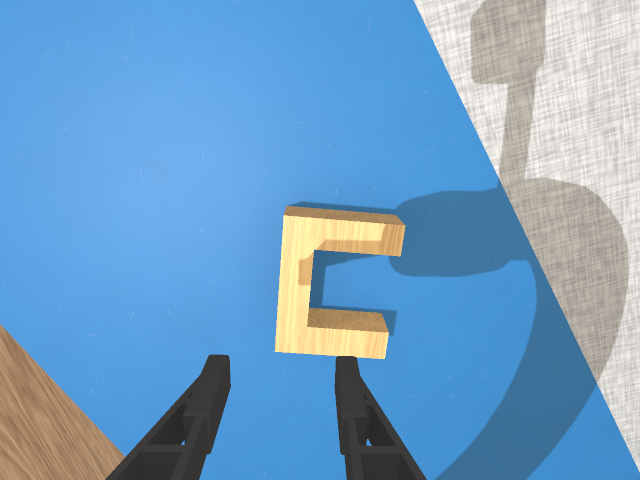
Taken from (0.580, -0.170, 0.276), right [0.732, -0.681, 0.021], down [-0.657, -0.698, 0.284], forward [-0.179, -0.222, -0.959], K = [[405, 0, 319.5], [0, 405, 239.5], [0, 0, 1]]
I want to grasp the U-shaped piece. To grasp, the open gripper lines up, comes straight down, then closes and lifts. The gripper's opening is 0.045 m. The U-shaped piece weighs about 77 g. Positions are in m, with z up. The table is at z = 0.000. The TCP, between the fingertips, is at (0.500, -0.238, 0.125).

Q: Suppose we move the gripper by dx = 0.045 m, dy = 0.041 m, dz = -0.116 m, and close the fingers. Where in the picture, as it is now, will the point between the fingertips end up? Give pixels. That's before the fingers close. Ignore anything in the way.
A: (299, 188)

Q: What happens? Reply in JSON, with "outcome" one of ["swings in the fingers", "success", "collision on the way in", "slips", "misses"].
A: {"outcome": "misses"}

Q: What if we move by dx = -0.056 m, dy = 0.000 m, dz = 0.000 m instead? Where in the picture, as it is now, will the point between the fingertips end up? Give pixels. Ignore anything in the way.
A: (194, 445)

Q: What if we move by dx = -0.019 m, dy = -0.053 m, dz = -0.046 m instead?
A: (328, 402)

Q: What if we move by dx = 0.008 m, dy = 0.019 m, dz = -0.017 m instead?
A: (269, 313)
